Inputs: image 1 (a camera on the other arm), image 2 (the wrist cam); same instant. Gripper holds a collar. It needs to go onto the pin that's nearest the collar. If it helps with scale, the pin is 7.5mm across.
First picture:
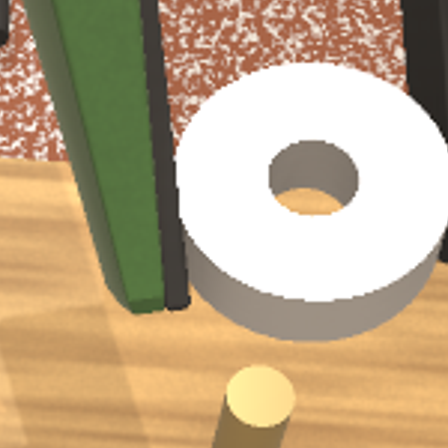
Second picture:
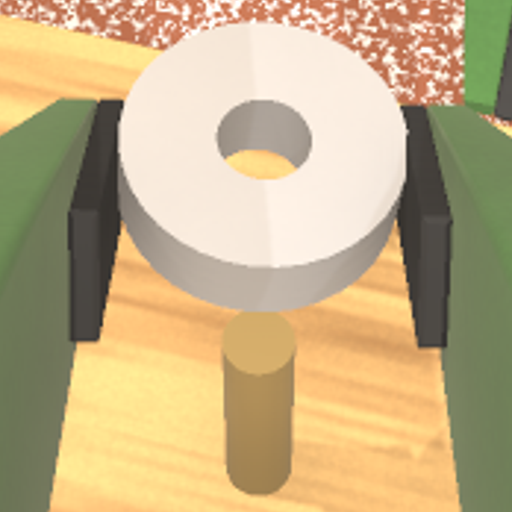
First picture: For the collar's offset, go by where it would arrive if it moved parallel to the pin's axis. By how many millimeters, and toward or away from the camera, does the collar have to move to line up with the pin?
1.2 mm toward the camera.
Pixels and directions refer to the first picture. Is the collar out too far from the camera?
Yes
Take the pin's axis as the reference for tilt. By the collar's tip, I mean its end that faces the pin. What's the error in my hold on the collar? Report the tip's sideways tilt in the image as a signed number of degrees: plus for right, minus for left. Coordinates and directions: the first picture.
3.6°
